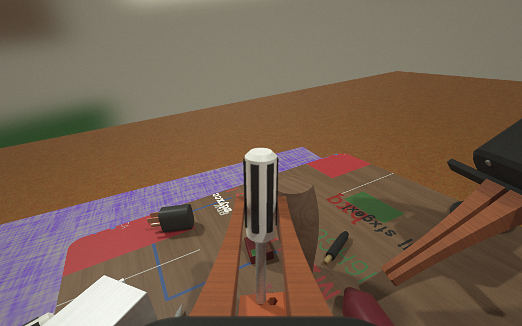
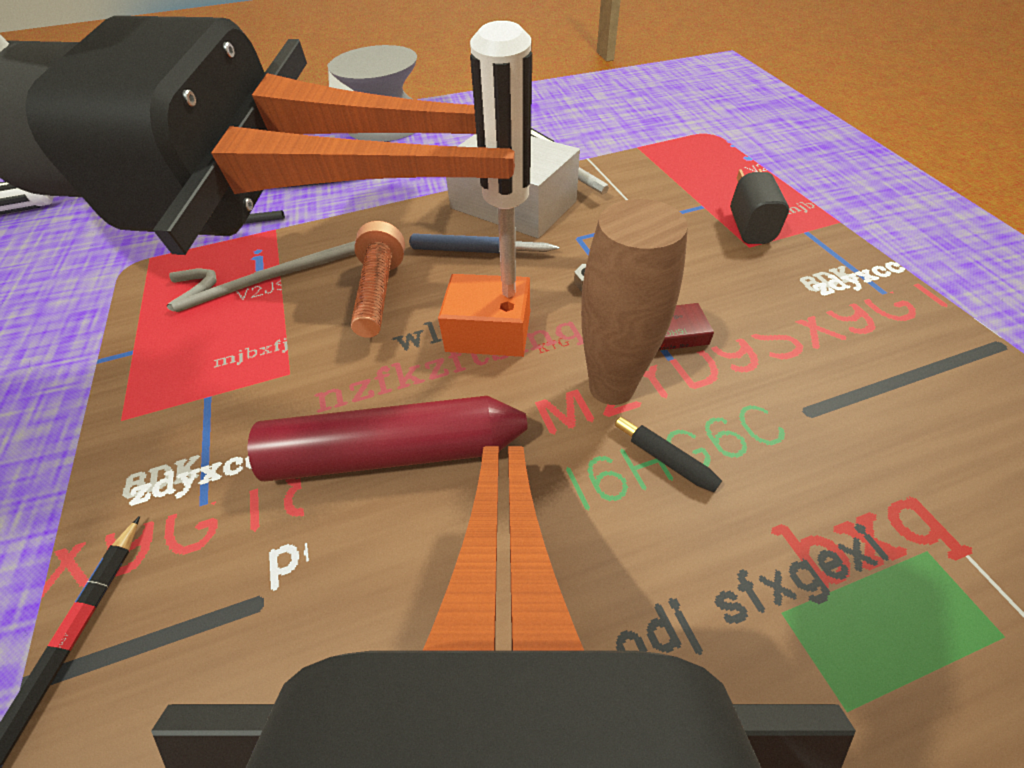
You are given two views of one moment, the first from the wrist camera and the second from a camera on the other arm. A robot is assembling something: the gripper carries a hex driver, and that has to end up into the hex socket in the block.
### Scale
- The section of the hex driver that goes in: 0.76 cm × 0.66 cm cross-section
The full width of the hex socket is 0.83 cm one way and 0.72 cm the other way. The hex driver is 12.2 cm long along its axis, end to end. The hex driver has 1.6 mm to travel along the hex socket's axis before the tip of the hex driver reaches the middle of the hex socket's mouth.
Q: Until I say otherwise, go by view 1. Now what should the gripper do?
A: Tilt the hex driver's top 7 degrees left, pivoting on its lower end. Move the hex driver 8.8 mm right and 1.0 mm toward the camera. Then slide it straight in.
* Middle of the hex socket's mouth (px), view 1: (272,301)
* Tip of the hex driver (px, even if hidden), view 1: (260,300)
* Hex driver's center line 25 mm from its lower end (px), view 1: (260,275)
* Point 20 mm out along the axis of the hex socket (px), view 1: (269,281)
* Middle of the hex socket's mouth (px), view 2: (507,306)
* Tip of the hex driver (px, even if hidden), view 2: (509,292)
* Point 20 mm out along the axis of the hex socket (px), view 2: (505,275)
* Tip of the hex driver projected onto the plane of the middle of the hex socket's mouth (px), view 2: (509,295)
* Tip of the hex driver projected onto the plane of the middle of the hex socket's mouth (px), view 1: (261,302)
